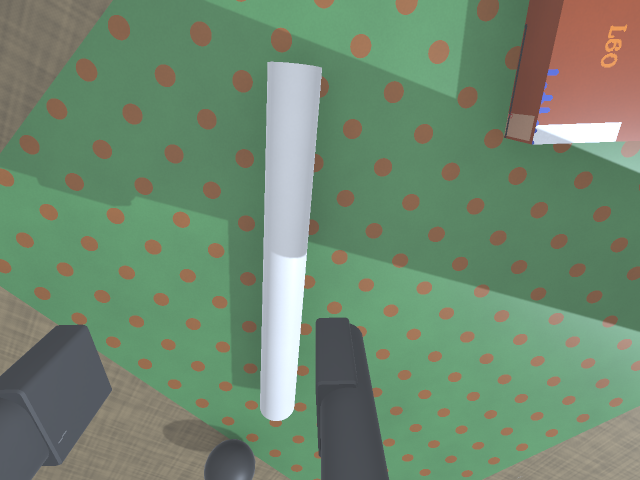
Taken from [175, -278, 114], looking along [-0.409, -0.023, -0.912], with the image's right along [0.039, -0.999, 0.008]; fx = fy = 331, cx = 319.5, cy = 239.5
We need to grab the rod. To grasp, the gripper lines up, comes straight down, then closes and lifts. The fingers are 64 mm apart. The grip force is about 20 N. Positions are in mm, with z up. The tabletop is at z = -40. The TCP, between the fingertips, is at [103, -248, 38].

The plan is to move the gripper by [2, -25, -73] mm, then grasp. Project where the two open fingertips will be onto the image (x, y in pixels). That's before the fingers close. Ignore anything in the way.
[239, 249] and [368, 245]

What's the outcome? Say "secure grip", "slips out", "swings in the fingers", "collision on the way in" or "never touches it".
secure grip

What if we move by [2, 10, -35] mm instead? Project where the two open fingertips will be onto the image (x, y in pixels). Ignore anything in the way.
[127, 288] and [291, 283]

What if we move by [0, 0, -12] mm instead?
[123, 331] and [317, 326]

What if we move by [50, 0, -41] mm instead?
[138, 162] and [322, 156]

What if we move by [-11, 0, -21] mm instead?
[142, 341] and [315, 336]

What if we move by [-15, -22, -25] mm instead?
[207, 342] and [373, 337]

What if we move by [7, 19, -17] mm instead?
[68, 305] and [260, 299]
